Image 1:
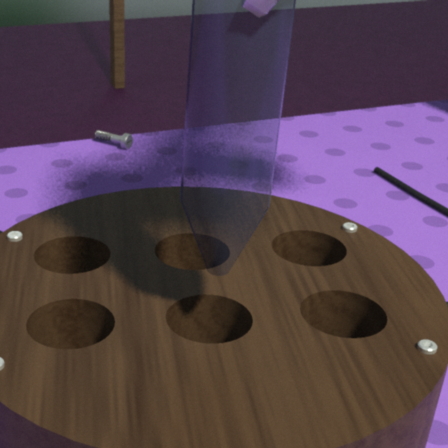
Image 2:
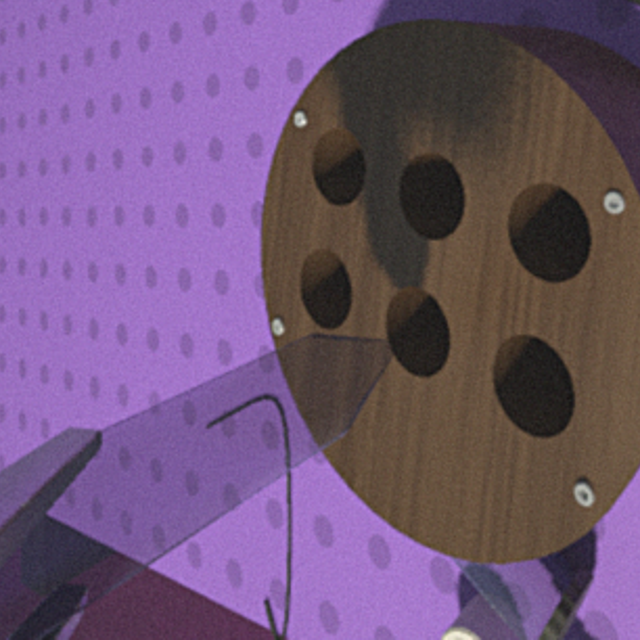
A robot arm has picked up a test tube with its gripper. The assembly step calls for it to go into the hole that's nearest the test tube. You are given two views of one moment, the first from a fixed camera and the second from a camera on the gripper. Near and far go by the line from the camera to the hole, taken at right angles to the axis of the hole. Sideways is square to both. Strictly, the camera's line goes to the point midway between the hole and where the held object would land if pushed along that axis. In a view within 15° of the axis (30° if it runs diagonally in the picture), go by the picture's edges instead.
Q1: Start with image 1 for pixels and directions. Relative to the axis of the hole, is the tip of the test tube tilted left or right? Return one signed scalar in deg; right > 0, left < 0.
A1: -1
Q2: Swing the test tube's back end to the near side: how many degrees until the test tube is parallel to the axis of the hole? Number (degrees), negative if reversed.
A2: 2
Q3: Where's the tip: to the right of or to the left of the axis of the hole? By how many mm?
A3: 2.0 mm right
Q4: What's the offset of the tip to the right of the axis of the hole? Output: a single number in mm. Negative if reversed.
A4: 2.0
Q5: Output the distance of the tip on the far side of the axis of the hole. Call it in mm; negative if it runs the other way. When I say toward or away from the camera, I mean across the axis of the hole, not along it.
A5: 1.8
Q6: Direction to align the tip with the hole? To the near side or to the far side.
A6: near side
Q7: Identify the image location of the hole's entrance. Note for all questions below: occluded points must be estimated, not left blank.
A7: [209, 317]
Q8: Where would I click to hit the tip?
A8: [218, 270]
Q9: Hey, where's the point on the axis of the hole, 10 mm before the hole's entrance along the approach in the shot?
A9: [210, 293]
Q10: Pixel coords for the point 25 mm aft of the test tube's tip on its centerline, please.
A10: [224, 200]
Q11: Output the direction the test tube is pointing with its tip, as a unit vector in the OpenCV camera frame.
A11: [-0.04, 0.86, 0.51]
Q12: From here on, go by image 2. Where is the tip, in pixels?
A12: [384, 351]
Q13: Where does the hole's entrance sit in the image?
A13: [416, 331]
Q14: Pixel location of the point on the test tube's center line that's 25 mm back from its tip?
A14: [322, 385]
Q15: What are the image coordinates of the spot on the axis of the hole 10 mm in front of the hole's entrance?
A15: [396, 343]
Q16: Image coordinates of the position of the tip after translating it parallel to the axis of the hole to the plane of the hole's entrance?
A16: [422, 329]
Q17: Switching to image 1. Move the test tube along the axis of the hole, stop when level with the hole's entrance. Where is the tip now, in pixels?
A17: [215, 315]
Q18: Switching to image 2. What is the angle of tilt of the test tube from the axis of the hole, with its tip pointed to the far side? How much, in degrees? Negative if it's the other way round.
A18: 2
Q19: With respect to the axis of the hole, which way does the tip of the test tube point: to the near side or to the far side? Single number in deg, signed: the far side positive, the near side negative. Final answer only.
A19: 2
